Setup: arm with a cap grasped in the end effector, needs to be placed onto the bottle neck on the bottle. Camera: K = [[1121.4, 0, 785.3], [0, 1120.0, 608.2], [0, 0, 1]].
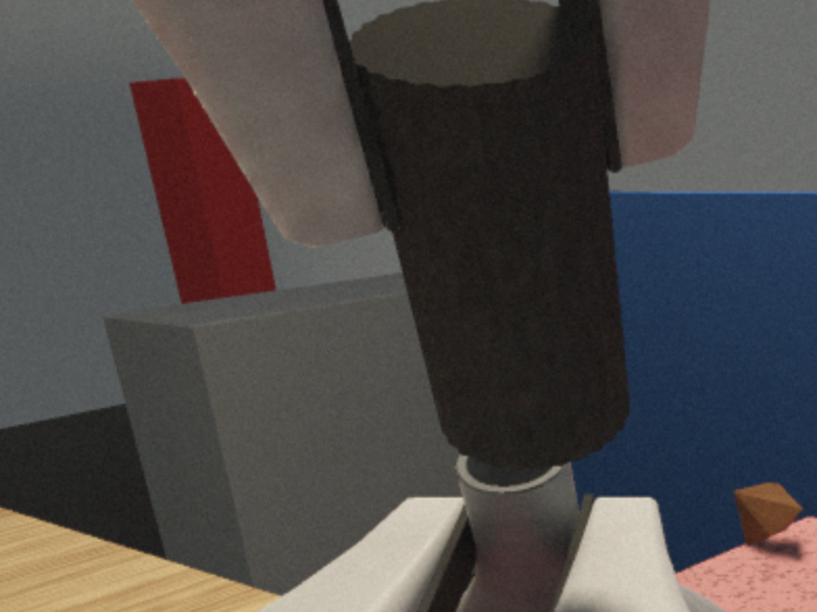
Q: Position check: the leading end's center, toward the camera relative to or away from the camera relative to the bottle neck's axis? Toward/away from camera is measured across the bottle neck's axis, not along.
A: toward

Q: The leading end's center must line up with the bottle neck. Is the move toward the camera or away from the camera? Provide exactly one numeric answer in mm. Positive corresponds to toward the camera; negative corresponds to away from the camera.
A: -6.7

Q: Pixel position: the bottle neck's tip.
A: (512, 458)

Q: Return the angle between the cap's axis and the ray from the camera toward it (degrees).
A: 54 degrees

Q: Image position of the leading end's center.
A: (536, 411)

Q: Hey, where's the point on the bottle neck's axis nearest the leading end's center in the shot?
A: (493, 374)

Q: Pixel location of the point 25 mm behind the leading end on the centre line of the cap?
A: (484, 105)

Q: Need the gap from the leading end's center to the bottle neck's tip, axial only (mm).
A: 9.0 mm

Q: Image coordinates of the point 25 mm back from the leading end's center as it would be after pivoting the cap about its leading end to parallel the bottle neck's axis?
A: (474, 100)

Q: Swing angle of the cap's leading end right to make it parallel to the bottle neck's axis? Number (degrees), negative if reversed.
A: 1

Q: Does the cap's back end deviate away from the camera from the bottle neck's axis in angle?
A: no

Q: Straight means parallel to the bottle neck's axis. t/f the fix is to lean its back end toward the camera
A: false
